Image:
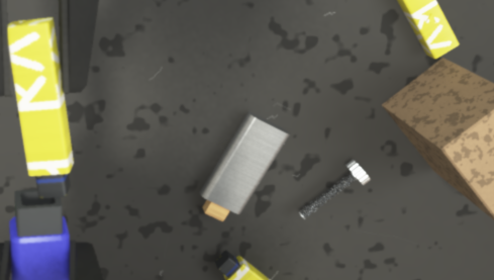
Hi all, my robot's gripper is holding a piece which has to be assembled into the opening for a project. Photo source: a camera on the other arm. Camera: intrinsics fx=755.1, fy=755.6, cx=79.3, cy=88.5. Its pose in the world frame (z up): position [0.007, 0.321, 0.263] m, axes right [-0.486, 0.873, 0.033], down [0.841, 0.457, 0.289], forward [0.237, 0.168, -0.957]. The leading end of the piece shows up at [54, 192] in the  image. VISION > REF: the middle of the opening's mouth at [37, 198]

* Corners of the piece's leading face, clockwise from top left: [43, 187], [71, 185], [66, 197], [38, 198]
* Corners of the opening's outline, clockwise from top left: [20, 192], [52, 190], [55, 204], [22, 206]
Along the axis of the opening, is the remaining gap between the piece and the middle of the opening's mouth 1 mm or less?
Yes
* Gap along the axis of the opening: 0.5 mm
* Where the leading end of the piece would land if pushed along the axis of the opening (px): [55, 194]
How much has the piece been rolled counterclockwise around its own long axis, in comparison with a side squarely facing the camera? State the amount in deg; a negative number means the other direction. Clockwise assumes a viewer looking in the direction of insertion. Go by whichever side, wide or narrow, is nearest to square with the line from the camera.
-14
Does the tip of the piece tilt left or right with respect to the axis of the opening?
Right
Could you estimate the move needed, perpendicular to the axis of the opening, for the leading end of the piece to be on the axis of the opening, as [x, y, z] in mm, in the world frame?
[2.0, -3.5, 2.0]
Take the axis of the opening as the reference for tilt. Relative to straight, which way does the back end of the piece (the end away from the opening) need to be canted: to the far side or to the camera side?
Camera side
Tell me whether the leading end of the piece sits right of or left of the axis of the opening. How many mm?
4.1 mm right
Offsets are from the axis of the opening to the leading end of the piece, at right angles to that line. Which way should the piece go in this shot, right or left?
It should go left.
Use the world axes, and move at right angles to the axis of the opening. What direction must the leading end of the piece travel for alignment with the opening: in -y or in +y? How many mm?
3.5 mm -y
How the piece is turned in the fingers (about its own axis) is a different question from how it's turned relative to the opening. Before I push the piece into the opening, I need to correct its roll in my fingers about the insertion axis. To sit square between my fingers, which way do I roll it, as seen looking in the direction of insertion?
Counterclockwise
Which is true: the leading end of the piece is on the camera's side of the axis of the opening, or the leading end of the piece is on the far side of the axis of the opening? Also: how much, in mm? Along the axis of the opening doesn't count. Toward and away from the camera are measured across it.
1.9 mm to the far side
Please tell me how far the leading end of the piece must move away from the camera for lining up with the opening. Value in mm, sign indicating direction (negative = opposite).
-1.9
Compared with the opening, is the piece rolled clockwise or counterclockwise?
Clockwise
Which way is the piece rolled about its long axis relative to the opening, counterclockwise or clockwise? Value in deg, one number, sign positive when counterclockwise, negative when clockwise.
-16
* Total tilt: 7°
